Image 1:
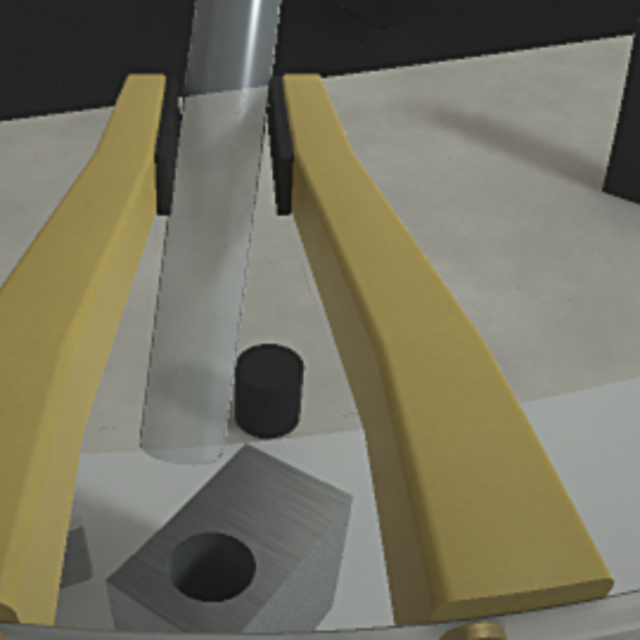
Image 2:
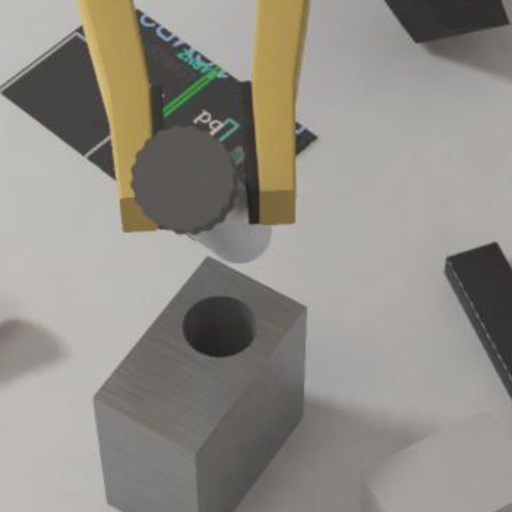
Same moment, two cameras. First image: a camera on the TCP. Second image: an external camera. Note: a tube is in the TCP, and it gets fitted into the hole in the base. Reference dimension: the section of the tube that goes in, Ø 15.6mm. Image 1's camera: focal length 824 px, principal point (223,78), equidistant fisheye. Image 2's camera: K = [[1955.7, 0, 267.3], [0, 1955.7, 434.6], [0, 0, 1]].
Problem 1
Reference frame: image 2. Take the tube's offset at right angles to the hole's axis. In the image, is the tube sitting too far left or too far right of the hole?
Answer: Right

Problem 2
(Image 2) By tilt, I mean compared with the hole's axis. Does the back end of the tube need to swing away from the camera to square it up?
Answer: Yes

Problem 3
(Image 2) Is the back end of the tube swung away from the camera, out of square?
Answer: No

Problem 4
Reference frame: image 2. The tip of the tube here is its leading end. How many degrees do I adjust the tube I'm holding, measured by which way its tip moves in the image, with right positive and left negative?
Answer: -6°

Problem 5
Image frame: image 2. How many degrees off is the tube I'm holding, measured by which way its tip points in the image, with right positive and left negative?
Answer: 6°
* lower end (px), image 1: (180,452)
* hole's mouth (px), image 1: (211,566)
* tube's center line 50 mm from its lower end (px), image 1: (214,187)
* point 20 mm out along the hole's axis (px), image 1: (210,514)
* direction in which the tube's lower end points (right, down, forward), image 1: [-0.13, 0.98, -0.15]
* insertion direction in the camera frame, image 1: [0.00, 0.92, 0.39]
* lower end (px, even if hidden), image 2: (239,231)
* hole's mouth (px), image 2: (219,326)
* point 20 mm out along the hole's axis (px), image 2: (218,279)
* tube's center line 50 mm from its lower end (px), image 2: (215,208)
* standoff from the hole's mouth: 39.3 mm
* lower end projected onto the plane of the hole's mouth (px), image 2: (240,325)
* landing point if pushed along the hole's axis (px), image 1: (186,565)
